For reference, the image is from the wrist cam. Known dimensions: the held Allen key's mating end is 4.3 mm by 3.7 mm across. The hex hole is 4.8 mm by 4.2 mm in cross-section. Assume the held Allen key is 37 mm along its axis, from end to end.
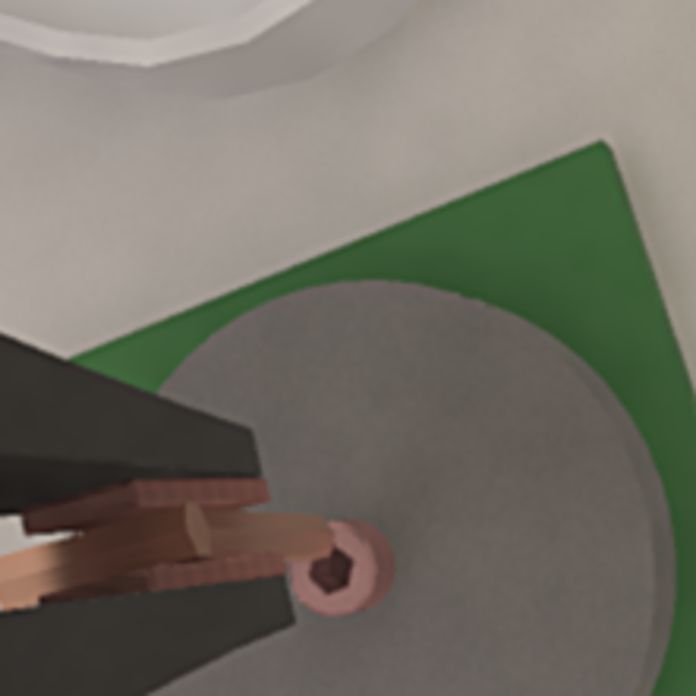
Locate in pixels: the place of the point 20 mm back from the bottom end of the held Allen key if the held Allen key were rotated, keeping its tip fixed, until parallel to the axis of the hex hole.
(209, 550)
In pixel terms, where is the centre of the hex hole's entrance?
(330, 569)
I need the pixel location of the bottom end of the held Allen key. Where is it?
(314, 538)
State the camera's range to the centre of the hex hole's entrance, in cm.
14.8 cm
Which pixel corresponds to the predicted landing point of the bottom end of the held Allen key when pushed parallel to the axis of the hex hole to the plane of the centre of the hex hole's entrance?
(336, 535)
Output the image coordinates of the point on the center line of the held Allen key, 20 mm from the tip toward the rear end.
(241, 537)
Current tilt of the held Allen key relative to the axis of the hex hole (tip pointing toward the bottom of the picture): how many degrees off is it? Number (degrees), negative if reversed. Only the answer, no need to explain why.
+2
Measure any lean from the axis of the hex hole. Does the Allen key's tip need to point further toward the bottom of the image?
No
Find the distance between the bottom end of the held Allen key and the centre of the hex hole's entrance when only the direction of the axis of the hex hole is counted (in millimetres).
4.9
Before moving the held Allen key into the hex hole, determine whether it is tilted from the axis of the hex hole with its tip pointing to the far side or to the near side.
far side
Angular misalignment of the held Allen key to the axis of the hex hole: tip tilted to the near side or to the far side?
far side
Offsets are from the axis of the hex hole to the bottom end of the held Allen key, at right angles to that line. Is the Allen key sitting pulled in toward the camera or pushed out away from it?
Pulled in toward the camera, 1.0 mm.
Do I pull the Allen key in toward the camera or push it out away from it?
Push it out away from the camera, 1.0 mm.
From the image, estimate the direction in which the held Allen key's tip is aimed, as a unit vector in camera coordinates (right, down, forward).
[0.15, 0.04, 0.99]
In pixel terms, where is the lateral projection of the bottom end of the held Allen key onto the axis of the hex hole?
(308, 572)
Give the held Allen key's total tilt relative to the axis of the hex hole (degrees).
8
